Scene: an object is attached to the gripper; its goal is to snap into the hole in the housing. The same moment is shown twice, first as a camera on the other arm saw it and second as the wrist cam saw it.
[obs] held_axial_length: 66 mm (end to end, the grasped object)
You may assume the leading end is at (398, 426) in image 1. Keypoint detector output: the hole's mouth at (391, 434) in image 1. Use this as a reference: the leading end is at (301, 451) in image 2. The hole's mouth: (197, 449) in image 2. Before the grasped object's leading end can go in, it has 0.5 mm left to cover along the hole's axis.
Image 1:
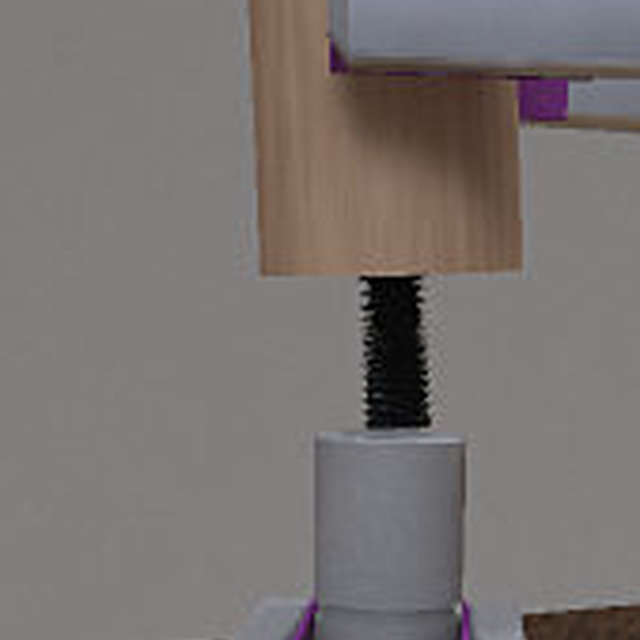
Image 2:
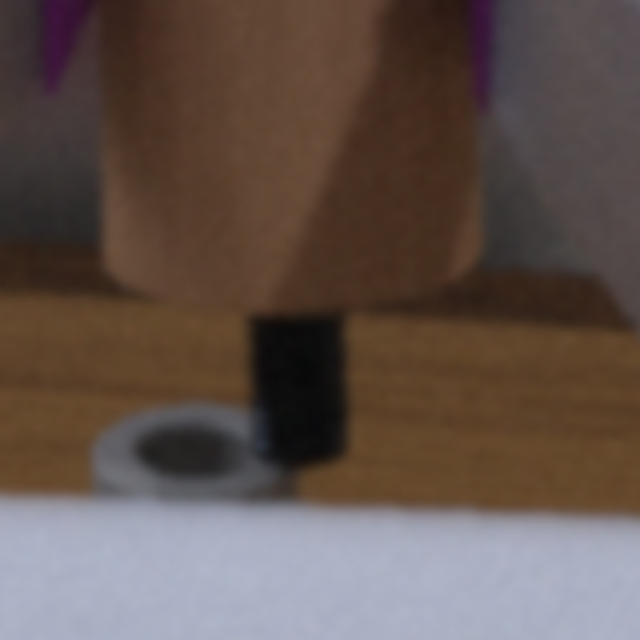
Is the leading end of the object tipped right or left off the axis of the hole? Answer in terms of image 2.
right

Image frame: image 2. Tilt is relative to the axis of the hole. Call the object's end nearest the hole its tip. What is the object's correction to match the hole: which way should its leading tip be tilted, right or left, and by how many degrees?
Left, 4 degrees

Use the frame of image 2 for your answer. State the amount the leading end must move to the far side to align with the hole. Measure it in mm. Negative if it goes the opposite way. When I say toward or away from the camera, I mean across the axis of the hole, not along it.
1.0

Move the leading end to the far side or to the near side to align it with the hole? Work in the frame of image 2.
far side

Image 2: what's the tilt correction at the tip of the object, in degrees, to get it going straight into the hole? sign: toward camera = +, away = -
-3°
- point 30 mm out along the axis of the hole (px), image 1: (396, 139)
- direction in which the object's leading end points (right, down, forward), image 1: [0.02, 0.96, 0.28]
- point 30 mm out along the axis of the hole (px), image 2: (206, 83)
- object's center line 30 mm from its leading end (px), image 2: (289, 78)
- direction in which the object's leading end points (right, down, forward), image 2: [0.01, 0.97, 0.23]
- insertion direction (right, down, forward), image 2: [-0.05, 0.96, 0.28]
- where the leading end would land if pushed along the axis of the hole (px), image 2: (300, 456)
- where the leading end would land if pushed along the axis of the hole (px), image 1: (398, 430)
